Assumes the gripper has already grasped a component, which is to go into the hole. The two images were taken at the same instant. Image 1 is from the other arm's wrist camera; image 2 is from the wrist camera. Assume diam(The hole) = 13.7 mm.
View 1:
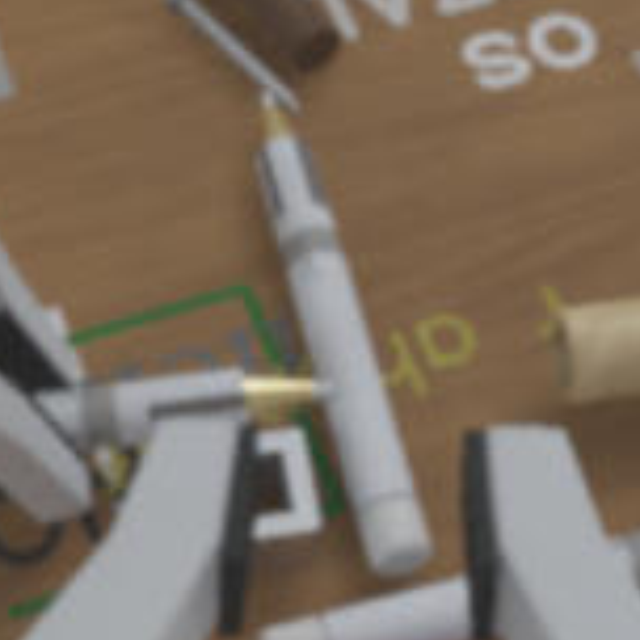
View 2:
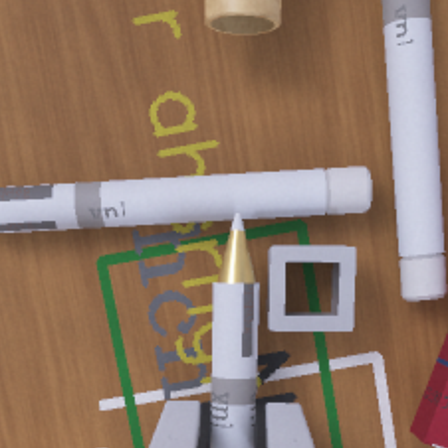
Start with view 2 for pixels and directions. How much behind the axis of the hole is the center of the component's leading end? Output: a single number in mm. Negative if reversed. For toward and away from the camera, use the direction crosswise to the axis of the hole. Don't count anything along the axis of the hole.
0.5
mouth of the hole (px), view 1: (562, 356)
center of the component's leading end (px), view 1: (335, 387)
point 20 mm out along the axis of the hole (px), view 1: (446, 371)
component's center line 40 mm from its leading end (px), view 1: (97, 418)
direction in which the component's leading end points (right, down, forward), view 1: [0.99, -0.13, 0.10]
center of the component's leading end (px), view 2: (238, 212)
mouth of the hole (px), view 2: (242, 24)
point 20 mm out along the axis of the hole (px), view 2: (240, 122)
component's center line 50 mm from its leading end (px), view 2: (232, 433)
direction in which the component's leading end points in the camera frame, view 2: [0.02, -0.98, -0.17]
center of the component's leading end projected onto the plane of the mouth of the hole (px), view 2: (242, 25)
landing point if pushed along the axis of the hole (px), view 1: (561, 358)
